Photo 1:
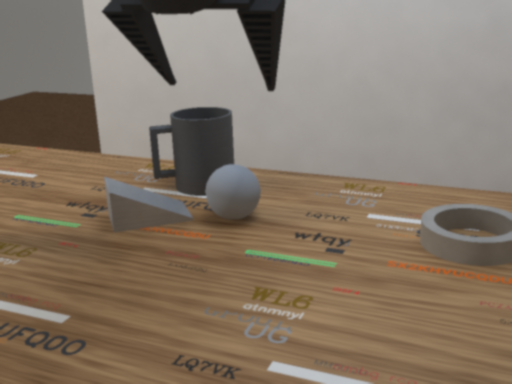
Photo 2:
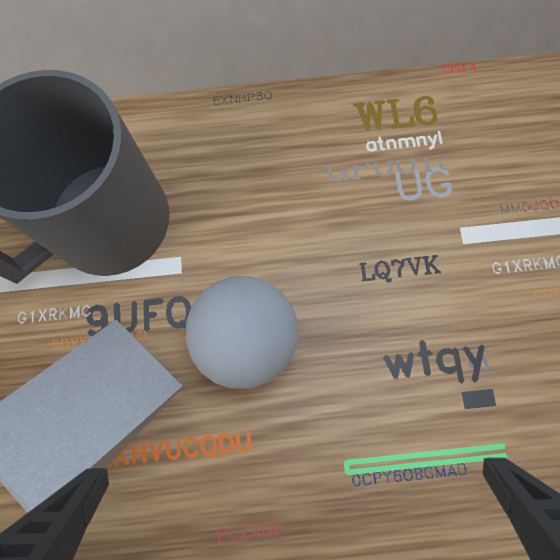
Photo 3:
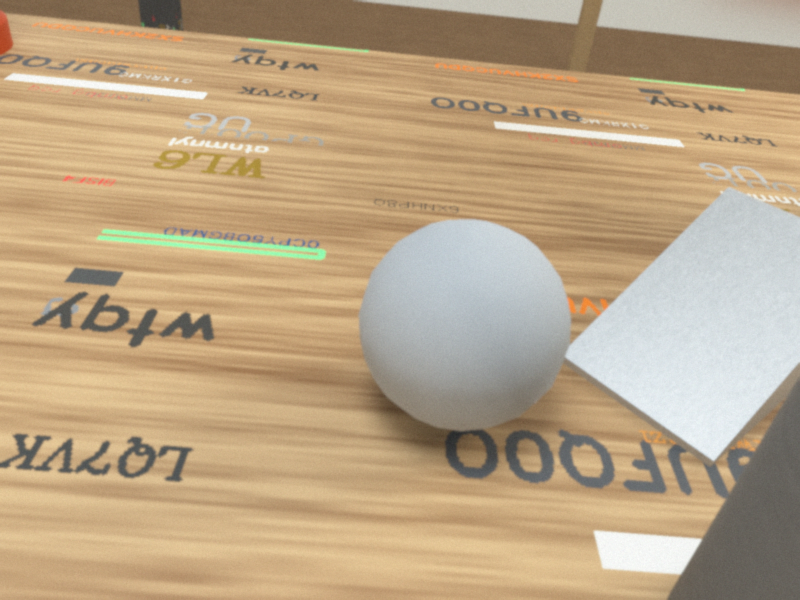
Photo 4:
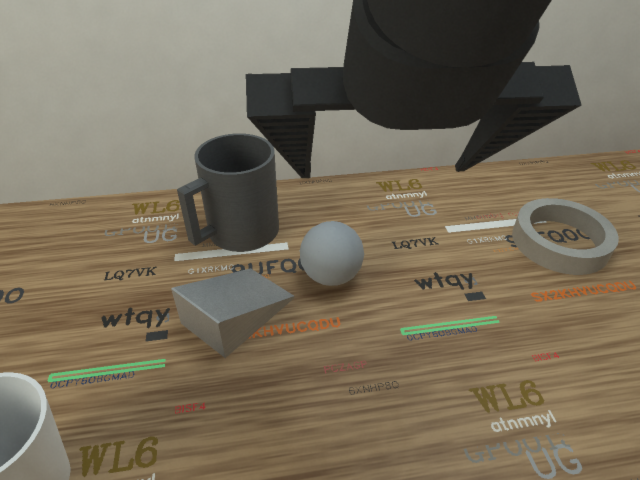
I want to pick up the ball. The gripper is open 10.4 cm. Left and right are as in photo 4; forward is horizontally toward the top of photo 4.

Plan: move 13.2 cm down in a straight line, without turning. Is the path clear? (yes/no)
yes
